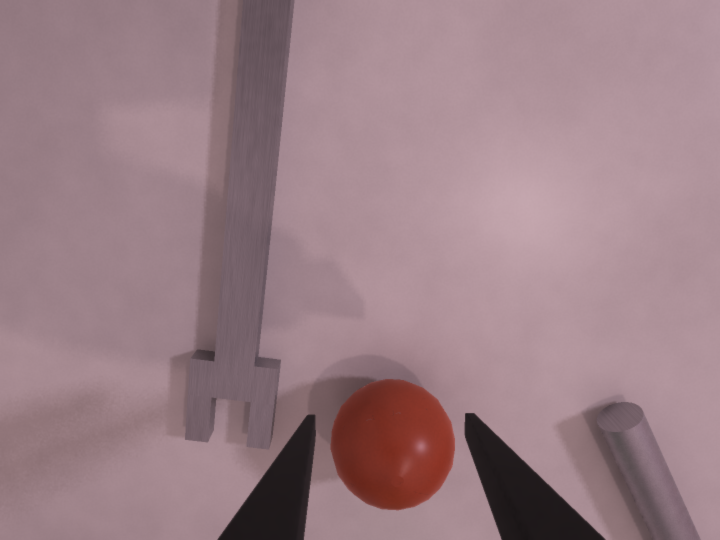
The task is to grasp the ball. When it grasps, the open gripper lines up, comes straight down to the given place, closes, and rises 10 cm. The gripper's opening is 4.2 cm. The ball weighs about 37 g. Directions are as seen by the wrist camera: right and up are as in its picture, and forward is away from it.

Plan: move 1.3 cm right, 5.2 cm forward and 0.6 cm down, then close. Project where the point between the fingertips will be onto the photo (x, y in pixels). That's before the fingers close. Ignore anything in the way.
[415, 399]

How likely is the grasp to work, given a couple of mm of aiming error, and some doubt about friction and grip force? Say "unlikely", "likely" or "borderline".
unlikely

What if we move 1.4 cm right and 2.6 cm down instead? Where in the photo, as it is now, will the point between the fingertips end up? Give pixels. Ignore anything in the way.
[441, 516]
